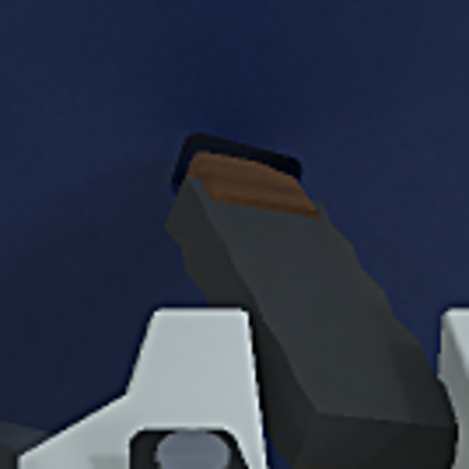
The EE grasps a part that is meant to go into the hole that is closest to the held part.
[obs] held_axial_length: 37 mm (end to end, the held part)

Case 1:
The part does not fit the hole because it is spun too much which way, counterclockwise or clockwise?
clockwise
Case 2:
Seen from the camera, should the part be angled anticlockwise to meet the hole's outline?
Yes
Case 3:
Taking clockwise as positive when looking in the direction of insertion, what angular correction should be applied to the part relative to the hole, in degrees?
-4°
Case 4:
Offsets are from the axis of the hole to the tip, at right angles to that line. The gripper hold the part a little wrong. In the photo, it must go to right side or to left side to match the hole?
Right side
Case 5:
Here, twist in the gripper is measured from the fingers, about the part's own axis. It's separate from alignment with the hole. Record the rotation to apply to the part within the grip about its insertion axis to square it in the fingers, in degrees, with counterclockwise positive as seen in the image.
+21°
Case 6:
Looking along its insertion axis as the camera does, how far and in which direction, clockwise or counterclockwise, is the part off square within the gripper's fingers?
It's 21° clockwise off square in the fingers.
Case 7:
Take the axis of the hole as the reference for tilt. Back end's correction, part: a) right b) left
b
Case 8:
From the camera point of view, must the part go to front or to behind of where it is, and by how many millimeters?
To behind, 2.5 mm
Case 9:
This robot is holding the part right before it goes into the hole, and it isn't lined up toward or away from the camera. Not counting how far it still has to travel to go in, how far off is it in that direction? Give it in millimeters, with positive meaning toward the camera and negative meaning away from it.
+2.5 mm
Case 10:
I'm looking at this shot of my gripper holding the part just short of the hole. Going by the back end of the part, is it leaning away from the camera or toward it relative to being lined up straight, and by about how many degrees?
Away from the camera, 7°
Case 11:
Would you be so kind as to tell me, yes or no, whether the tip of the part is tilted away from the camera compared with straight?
No
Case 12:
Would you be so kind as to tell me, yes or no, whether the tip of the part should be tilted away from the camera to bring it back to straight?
Yes
